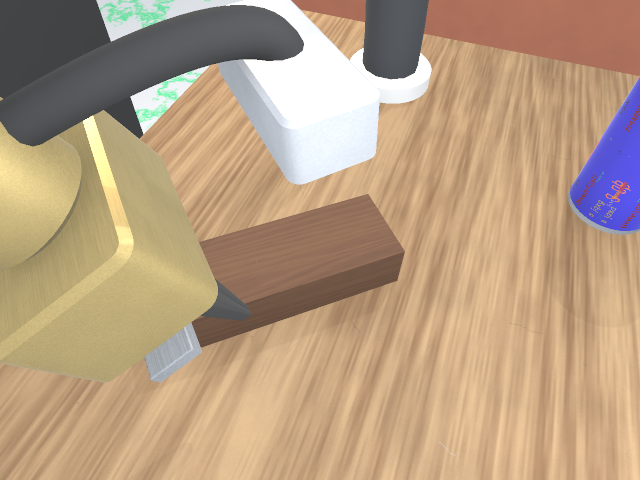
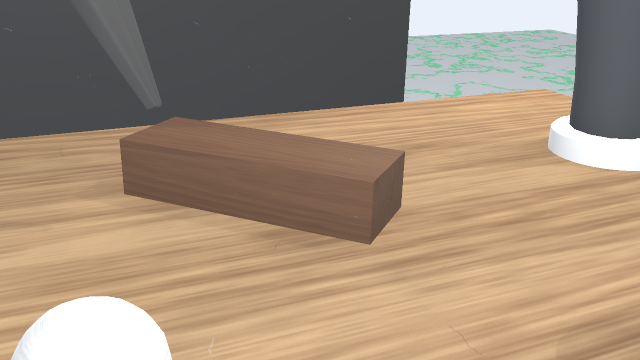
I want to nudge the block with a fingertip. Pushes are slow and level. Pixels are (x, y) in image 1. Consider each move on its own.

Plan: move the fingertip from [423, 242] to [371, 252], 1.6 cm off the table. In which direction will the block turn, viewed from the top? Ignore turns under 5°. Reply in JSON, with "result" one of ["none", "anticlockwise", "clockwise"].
{"result": "none"}

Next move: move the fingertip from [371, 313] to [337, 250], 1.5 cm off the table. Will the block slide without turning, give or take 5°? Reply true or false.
false

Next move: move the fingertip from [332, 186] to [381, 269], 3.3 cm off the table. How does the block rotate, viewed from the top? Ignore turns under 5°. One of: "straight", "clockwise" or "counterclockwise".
clockwise

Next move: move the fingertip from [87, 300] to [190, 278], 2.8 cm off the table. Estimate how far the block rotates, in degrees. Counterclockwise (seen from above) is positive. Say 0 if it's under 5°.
0

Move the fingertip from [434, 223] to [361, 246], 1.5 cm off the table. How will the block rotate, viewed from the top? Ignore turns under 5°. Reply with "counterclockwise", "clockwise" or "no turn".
no turn
